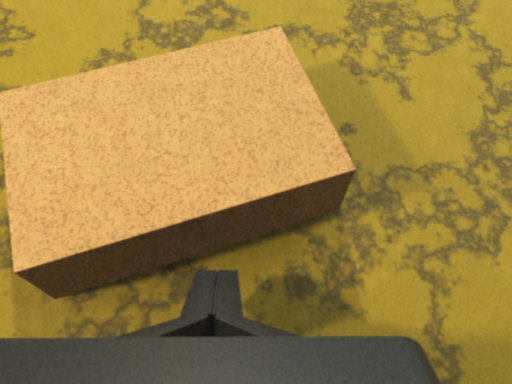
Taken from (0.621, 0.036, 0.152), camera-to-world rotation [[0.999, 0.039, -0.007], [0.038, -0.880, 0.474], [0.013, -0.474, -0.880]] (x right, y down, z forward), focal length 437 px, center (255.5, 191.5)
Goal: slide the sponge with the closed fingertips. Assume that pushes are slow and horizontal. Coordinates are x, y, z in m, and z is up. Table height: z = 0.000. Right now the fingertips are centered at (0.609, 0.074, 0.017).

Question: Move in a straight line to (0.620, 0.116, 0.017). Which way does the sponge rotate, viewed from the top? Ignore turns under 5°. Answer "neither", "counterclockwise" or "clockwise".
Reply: counterclockwise

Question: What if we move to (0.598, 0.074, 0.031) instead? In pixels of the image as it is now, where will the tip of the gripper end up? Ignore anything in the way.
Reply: (176, 272)

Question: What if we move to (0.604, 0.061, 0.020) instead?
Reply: (197, 328)

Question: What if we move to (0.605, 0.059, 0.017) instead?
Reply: (200, 337)

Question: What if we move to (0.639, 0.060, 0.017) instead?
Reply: (316, 338)
